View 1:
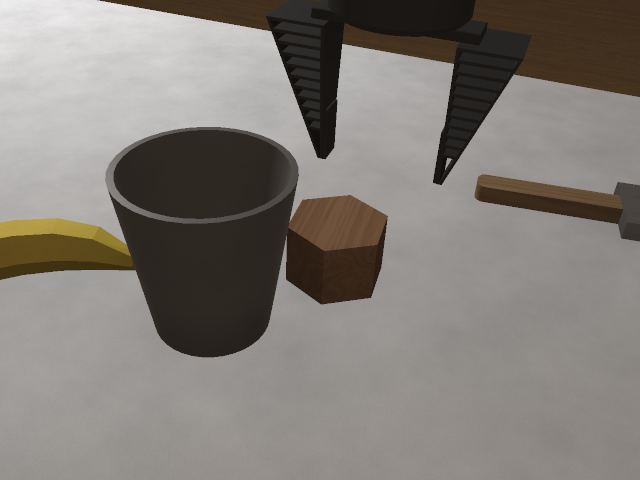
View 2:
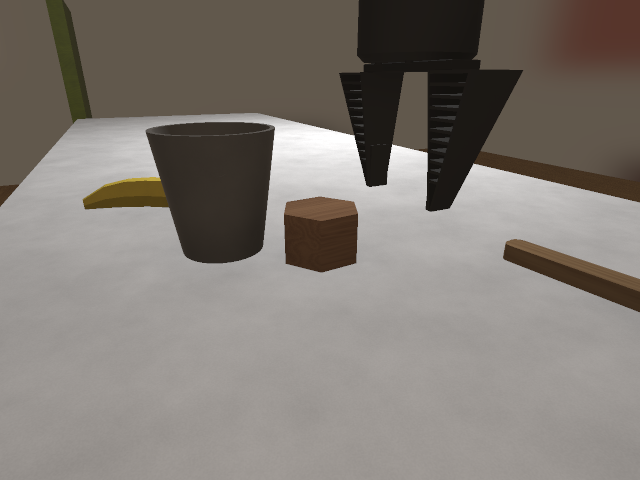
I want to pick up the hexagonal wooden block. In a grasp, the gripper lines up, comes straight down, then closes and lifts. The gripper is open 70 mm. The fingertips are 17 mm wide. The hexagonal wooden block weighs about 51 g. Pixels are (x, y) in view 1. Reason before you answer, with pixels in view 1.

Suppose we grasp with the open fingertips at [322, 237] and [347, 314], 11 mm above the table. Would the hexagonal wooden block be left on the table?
Way in: a finger hits the hexagonal wooden block at [310, 201].
Answer: Yes
